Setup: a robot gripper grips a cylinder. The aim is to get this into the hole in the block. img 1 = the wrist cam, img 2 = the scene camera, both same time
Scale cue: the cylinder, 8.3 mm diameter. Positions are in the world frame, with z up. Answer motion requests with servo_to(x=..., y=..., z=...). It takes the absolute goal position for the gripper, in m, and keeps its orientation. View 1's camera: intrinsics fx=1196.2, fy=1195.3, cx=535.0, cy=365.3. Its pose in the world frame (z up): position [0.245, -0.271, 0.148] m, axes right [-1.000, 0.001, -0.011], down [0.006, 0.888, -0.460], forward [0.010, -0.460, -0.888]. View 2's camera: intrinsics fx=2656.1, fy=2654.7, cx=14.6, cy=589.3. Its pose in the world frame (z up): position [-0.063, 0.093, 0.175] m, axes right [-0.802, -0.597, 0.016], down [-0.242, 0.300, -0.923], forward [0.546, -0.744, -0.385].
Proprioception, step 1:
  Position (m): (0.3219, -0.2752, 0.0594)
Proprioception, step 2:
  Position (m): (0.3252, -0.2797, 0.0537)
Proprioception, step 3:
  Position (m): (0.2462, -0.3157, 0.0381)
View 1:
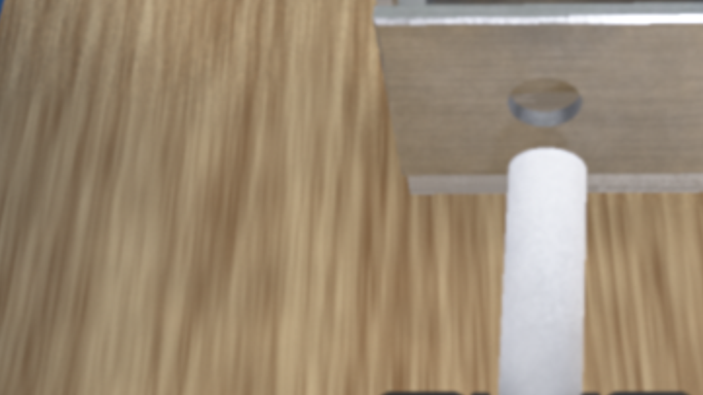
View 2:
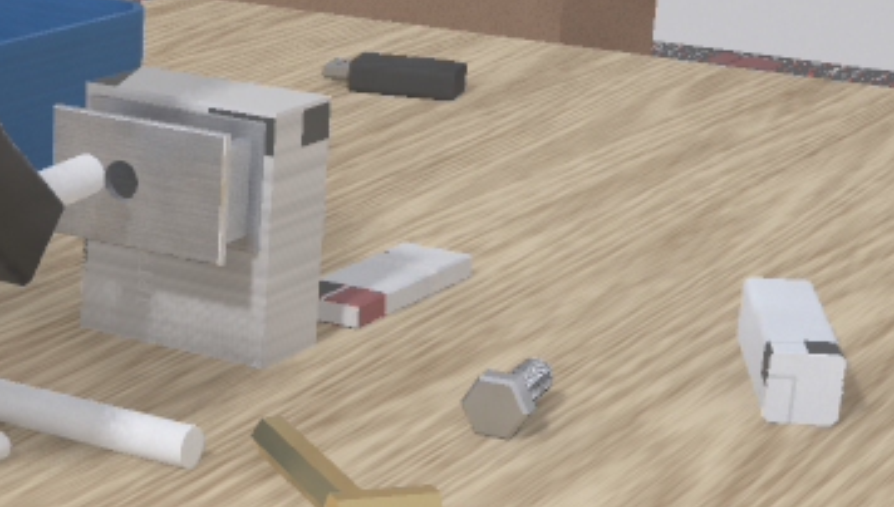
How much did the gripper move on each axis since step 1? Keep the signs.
(-0.0757, -0.0405, -0.0213)

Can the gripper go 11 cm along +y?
servo_to(x=0.2462, y=-0.2057, z=0.0381)
